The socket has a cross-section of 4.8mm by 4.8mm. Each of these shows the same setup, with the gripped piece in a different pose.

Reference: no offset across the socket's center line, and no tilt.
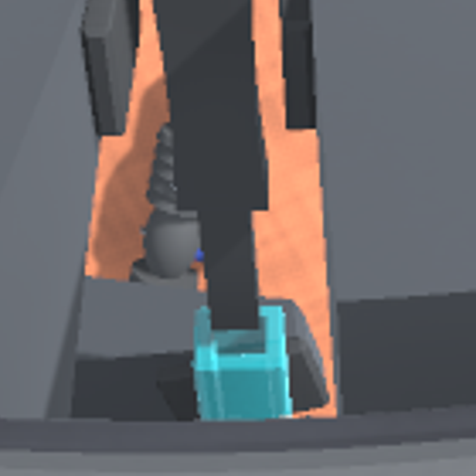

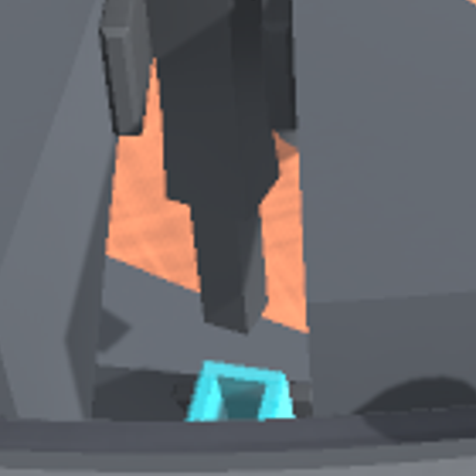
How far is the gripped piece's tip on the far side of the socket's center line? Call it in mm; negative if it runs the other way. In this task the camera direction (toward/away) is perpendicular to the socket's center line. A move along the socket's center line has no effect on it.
4.2
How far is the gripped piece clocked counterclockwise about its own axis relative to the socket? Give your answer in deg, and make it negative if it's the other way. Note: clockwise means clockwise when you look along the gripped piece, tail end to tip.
-11
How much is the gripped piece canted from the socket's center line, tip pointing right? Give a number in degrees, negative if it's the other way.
-5
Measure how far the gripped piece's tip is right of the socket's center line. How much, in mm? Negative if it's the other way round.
2.2
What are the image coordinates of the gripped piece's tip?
(236, 314)
